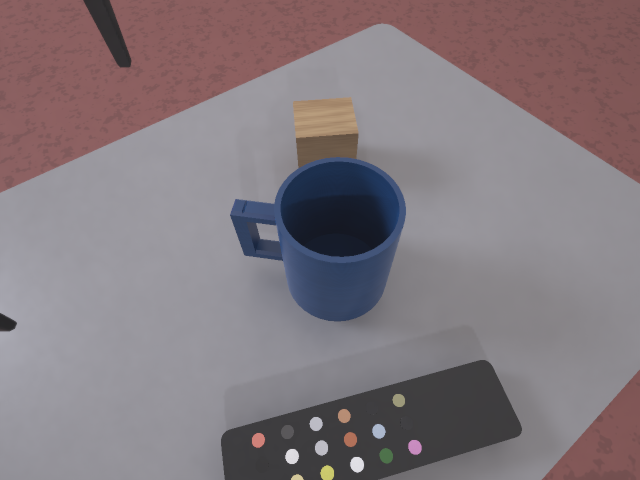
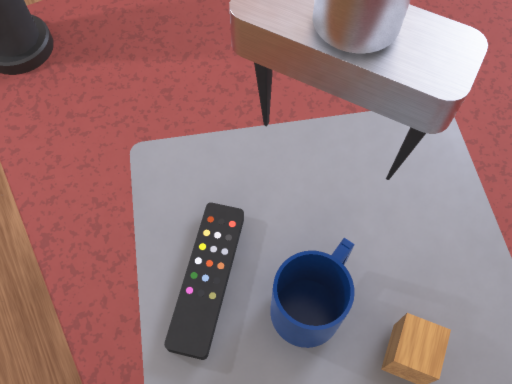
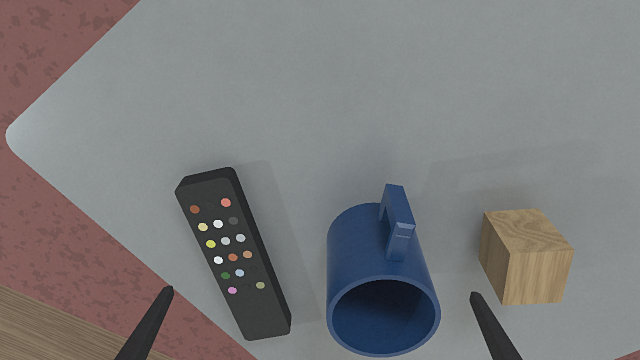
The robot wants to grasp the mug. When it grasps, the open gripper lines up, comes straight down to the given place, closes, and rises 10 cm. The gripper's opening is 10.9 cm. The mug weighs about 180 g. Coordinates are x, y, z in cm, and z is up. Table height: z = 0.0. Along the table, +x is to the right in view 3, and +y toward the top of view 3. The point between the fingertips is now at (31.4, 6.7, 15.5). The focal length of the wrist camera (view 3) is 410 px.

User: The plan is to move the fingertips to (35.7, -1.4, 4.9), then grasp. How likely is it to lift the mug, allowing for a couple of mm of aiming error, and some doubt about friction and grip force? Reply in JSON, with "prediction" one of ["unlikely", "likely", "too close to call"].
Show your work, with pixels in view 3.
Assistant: Open fingertips: (305, 271) and (464, 274)
Their height above the table: 4.9 cm
Way in: clear.
The fingers overlap it by 3.3 cm from their tips.
Width at the pads: 6.9 cm
Once gripped, the pads press on it about 10° from head-on.
Weight: about 180 g
Center of mass: (377, 263), 0.3 cm horizontally from the middle of where it's gripped
The pads can hold that.
Answer: {"prediction": "likely"}
